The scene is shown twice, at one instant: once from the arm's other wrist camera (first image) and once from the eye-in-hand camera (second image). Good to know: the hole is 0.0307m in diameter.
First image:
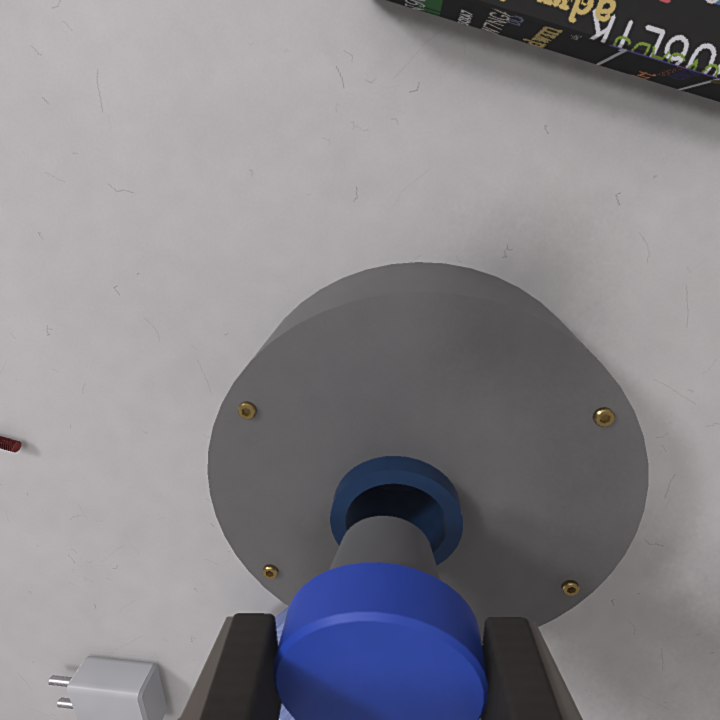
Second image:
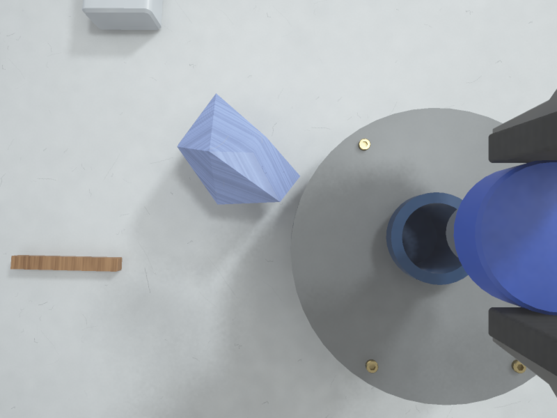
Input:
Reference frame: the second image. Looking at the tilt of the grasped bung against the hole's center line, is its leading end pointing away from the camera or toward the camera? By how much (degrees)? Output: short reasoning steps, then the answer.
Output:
Leading end at [477, 233]
30 mm back along its center line: [540, 235]
If it were straight, that would be at [540, 235]
The difference has a component of 0.0 px toward the camera
At about 3.66 px/mm, that's 0.0 / 3.66 = 0.0 mm
Its back end leans asin(0.0 / 30) = 0° that way
Final answer: 0°

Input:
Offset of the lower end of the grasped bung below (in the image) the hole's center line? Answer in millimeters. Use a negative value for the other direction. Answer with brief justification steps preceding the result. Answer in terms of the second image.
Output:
Leading end at [477, 233], hole at [437, 238]
Gap along the axis ≈ 17.5 mm
Pushed straight in, it lands at [453, 233]
Its miss has a component of 5.9 px up in the image
Scale that way ≈ 2.31 px/mm
Offset = 5.9 / 2.31 = 2.6 mm
Final answer: -2.6

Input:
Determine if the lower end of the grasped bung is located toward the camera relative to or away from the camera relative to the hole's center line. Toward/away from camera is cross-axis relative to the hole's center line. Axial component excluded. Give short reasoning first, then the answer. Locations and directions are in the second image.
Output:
The second image: leading end at [477, 233], hole at [437, 238]
The first image: leading end at [385, 551], hole at [395, 525]
Let g be the gap along the axis, d the offset away from the second image's camera, and s the offset downward in the second image
s ≈ -2.5 mm
In the second image it looks 13.4 mm out along the axis: 0.42 g + 0.91 d + 0.02 s = 13.4
In the first image it looks 6.7 mm out along the axis: 0.67 g - 0.74 d + 0.03 s = 6.7
Solving: g = 17.5 mm, d = 6.7 mm
Final answer: away
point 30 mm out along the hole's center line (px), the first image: [392, 613]
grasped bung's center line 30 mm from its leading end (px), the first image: [379, 664]
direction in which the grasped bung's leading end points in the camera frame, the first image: [0.09, -0.39, 0.92]
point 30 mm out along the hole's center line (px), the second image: [479, 241]
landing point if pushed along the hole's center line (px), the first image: [388, 506]

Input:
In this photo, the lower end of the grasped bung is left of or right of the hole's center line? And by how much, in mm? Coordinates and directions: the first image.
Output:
left, 2.4 mm

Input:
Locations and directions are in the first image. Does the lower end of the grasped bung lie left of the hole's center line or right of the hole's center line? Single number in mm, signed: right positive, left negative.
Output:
-2.4

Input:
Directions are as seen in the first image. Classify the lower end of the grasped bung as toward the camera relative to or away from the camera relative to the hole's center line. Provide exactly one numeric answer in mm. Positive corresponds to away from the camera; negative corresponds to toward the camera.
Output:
-6.9

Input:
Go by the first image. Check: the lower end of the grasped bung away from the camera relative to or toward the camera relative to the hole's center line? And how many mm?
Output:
toward, 6.9 mm
